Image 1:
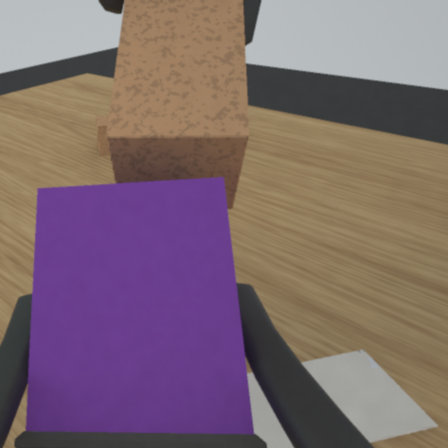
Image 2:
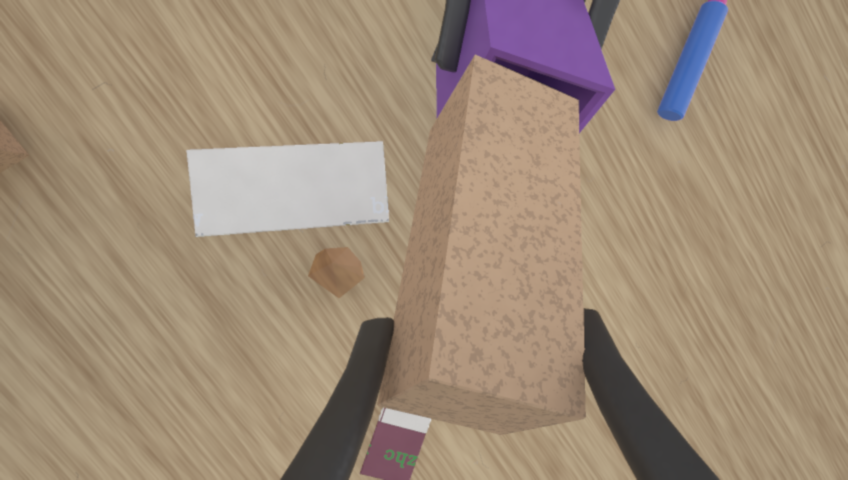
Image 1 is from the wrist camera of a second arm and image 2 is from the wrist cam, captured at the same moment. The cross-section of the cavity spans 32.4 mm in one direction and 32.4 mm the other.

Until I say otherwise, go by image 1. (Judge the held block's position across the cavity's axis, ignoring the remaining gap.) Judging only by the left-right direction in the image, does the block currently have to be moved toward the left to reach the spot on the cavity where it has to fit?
Yes

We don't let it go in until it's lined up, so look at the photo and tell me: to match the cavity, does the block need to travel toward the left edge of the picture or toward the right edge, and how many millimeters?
Toward the left edge, 11.0 mm

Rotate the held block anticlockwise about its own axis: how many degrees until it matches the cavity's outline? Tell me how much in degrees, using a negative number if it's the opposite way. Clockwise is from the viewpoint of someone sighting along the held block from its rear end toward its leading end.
2

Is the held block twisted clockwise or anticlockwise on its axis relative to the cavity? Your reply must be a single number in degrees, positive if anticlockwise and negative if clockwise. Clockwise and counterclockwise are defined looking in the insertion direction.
-2

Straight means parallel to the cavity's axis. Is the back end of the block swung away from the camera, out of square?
Yes

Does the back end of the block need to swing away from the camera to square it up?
No

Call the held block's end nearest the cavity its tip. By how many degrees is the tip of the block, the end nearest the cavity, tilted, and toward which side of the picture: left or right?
6° to the left

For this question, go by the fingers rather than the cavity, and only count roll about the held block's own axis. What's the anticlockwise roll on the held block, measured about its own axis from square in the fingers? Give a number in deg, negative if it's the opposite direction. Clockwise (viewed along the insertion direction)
-28

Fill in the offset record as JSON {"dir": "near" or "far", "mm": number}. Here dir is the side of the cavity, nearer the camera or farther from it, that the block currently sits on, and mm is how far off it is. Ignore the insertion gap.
{"dir": "near", "mm": 5.5}

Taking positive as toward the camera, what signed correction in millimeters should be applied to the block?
-5.5 mm
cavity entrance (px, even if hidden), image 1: (132,218)
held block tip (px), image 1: (175,176)
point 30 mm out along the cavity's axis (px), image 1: (128,118)
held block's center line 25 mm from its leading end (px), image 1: (178,99)
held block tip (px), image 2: (499,115)
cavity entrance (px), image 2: (520,121)
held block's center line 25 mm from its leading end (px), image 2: (492,186)
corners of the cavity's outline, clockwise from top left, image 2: (496,61), (597,95), (539,169), (451,145)
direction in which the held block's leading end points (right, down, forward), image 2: [0.15, -0.85, 0.51]
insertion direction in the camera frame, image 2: [0.00, -0.82, 0.58]
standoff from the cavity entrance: 8.0 mm
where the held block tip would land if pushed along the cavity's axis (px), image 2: (496,97)
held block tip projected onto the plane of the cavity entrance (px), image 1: (177,206)
